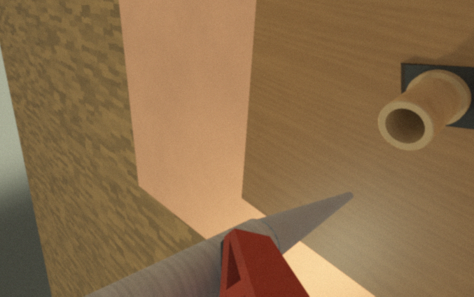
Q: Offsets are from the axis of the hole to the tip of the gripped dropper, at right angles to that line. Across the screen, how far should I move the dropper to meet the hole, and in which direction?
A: 3 mm to the left
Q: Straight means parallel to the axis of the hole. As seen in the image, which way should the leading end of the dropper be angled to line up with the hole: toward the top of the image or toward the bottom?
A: top
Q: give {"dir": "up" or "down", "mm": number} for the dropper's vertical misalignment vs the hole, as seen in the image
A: {"dir": "down", "mm": 2}
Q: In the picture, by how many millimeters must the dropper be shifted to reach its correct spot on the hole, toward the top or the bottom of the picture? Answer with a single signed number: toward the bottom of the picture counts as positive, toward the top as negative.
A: -2 mm
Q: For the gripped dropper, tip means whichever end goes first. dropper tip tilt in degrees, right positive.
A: 8
